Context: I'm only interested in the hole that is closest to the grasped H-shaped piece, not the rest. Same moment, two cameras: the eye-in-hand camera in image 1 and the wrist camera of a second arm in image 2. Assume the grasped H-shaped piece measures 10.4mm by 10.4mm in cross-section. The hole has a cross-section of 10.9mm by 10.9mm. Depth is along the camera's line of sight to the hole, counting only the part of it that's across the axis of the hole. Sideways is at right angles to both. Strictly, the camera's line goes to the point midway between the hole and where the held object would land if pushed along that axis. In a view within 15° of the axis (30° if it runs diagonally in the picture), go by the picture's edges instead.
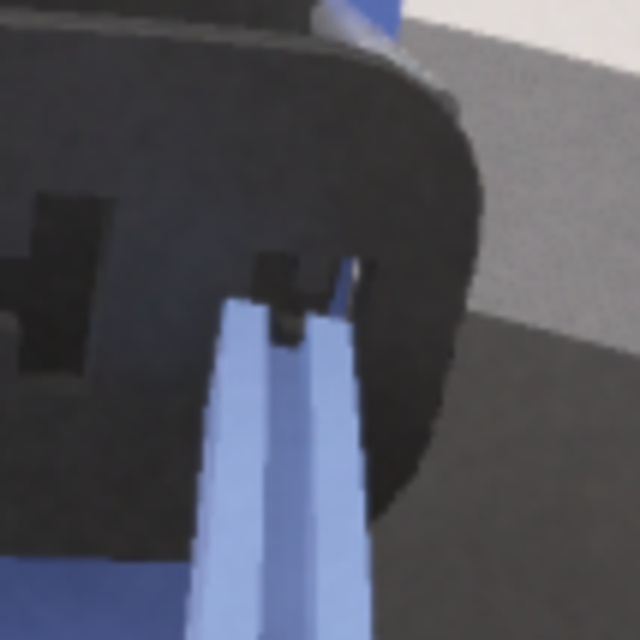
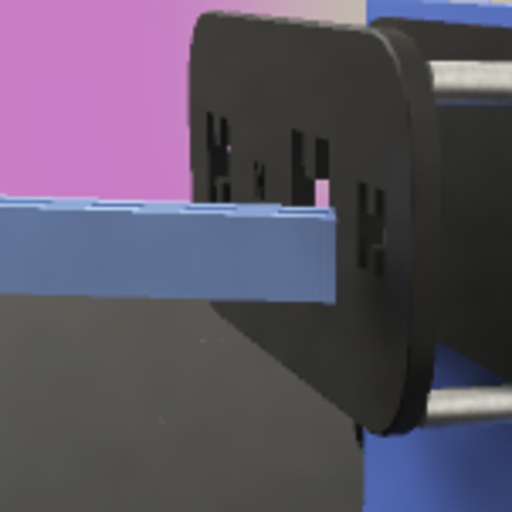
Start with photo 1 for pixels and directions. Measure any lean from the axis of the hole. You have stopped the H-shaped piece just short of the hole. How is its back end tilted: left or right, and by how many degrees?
Left, 12°

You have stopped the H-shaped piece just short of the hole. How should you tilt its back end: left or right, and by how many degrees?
Right, 12°

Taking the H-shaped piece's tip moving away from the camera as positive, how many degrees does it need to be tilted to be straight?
-10°

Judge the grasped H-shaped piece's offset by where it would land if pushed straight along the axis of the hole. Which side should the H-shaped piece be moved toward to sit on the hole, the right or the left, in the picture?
right

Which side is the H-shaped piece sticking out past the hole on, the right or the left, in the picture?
left

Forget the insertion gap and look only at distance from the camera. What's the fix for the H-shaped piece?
Move it toward the camera.
